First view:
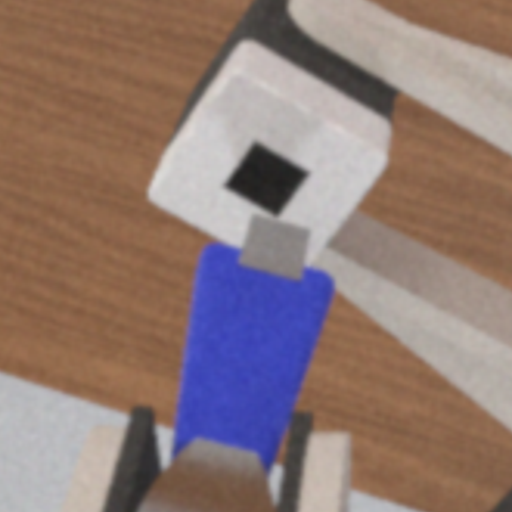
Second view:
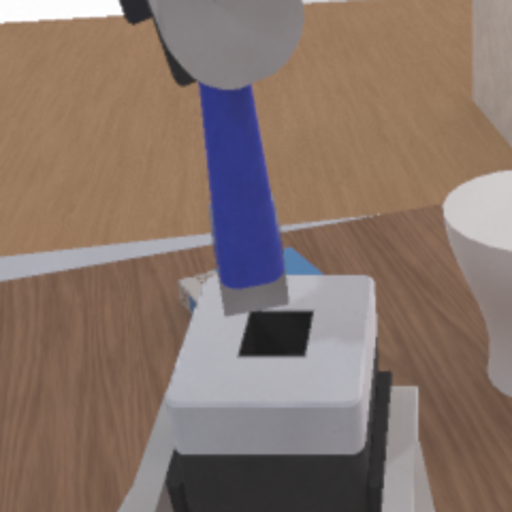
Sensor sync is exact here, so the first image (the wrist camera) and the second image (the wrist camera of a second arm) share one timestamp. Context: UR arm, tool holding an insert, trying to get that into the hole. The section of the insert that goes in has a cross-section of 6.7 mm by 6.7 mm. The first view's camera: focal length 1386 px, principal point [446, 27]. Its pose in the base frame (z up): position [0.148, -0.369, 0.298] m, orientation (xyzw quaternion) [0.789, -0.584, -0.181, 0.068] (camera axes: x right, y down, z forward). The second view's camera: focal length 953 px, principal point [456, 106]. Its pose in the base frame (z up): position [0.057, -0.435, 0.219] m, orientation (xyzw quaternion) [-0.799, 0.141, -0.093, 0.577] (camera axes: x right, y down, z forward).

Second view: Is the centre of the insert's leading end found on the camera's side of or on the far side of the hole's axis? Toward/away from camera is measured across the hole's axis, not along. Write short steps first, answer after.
The second view: tip at [254, 291], hole at [276, 333]
The first view: tip at [274, 244], hole at [266, 179]
Let g be the gap along the axis, d the offset away from the second view's camera, and s the offset to the right in the second view
s ≈ -1.8 mm
In the second view it looks 4.8 mm out along the axis: 0.73 g + 0.68 d + 0.01 s = 4.8
In the first view it looks 2.7 mm across the axis (right is positive): -1.0 d + 0.05 s = 2.7
Solving: g = 9.2 mm, d = -2.8 mm
Final answer: Camera's side
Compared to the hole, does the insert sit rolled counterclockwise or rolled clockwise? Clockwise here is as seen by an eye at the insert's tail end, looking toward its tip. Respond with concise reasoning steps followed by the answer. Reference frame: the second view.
Across its tip, its midline runs from [222, 297] to [285, 285]
Matched to the hole, that would run from [222, 291] to [285, 291]
So it's rolled about 16° counterclockwise
Final answer: Counterclockwise
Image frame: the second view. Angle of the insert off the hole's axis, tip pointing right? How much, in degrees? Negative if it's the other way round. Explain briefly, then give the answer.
Tip at [254, 291]
20 mm back along its center line: [231, 131]
If it were straight, that would be at [231, 131]
The difference has a component of 0.0 px left
At about 10.73 px/mm, that's 0.0 / 10.73 = 0.0 mm
Its tail end leans asin(0.0 / 20) = 0° that way
Final answer: 0
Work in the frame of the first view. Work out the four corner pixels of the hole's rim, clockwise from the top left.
[254, 139], [311, 172], [277, 218], [221, 186]
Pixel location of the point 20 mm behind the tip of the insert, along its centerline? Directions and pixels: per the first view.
[246, 361]
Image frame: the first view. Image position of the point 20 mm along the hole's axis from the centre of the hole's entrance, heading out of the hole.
[238, 282]
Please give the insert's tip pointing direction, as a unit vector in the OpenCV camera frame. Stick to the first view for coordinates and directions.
[0.03, -0.42, 0.91]
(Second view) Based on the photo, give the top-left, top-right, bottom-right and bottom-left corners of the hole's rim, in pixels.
[249, 310], [314, 310], [305, 357], [236, 357]
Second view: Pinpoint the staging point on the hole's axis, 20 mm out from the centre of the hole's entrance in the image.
[258, 190]
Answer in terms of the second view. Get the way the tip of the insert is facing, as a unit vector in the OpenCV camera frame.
[0.00, 0.86, 0.51]
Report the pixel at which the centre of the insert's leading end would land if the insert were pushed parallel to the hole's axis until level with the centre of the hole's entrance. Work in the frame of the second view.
[263, 353]
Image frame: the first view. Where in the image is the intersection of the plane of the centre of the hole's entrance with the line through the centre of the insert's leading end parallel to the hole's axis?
[285, 199]
